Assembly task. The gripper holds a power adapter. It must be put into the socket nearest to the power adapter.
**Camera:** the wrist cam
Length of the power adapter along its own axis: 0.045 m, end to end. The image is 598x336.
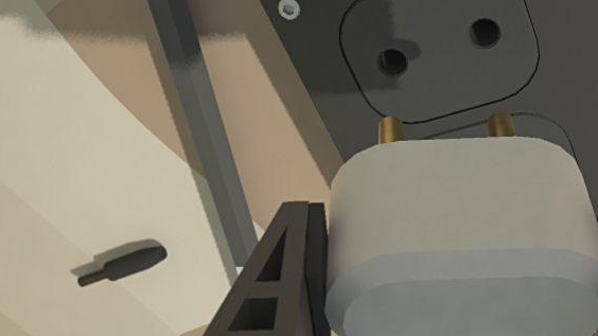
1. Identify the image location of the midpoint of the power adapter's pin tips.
(444, 122)
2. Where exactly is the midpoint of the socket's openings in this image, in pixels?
(436, 48)
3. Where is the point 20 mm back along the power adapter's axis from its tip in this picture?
(454, 198)
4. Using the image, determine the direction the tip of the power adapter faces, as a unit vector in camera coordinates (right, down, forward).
[0.01, -0.70, 0.72]
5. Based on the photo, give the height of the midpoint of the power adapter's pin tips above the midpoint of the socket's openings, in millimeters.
20.8
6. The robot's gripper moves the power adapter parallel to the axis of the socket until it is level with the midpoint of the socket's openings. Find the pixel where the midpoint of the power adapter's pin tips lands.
(456, 66)
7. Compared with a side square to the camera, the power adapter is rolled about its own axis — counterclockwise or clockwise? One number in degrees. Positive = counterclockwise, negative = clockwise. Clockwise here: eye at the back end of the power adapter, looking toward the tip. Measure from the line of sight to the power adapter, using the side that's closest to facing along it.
-8
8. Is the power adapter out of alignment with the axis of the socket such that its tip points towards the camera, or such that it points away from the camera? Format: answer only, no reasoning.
Towards
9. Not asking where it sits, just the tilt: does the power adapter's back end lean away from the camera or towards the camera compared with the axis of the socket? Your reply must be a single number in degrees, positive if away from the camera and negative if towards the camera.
+3
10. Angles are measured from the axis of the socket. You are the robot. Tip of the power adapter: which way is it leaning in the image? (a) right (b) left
b
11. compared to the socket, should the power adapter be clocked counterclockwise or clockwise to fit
counterclockwise
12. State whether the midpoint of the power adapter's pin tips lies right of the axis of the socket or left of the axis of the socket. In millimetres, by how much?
4.5 mm right
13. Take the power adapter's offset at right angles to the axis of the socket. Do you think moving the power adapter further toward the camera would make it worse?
No
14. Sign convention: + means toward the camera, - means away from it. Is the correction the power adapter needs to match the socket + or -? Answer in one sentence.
The correction is +.
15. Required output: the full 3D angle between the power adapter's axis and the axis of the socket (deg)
12
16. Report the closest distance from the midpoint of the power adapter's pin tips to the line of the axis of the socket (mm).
5.4
